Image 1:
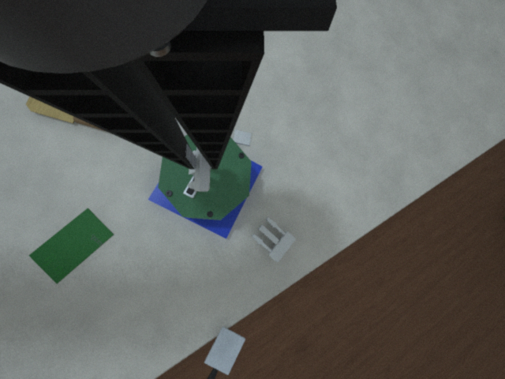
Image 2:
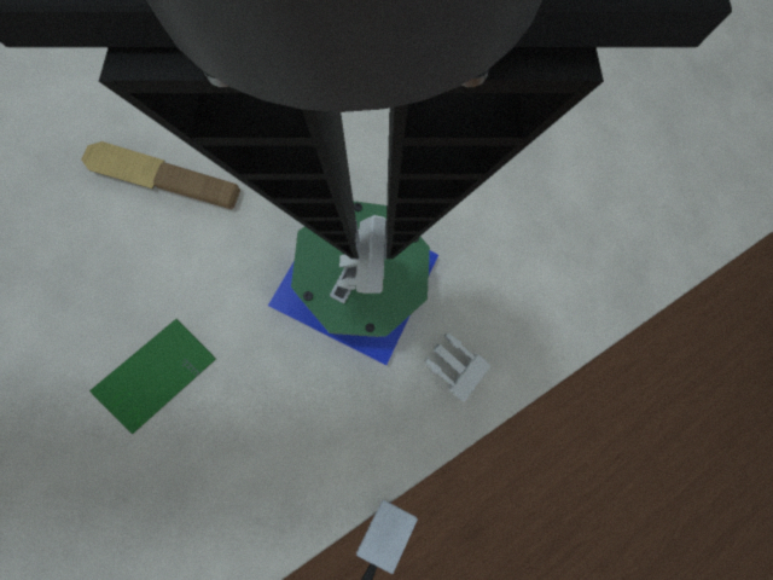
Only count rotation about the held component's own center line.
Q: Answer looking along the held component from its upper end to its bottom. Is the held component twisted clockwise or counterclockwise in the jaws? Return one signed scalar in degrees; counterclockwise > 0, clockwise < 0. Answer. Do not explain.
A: -4
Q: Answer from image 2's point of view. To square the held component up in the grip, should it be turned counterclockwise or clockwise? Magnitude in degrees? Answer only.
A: counterclockwise, 4°
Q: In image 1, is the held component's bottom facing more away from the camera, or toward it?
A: away
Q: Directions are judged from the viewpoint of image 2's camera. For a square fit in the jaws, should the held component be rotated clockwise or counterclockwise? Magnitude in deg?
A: counterclockwise, 4°
